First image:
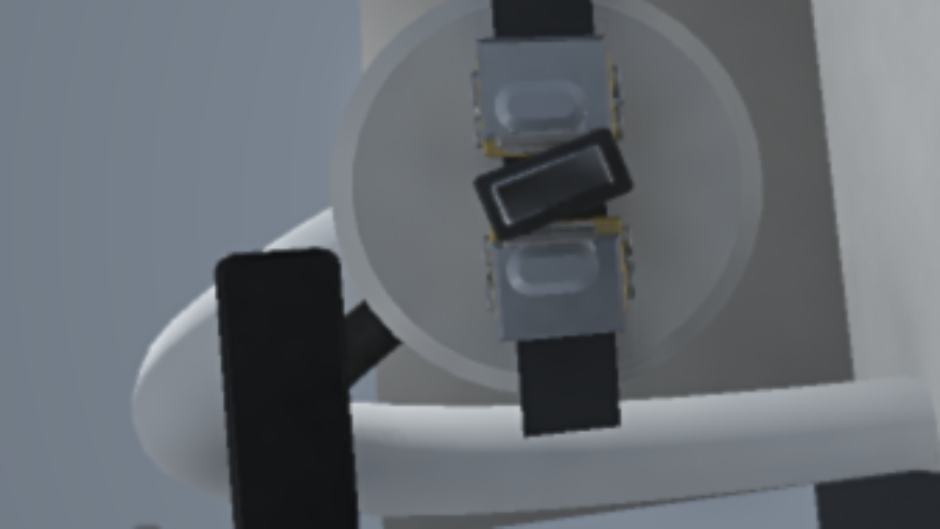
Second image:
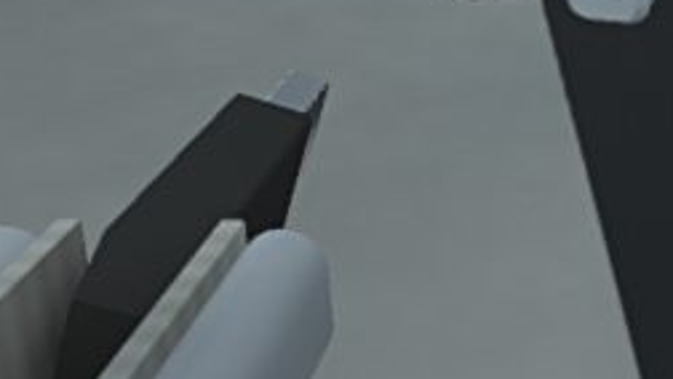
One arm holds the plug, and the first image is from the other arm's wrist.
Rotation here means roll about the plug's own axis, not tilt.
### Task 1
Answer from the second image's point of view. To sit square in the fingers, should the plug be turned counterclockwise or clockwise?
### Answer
counterclockwise
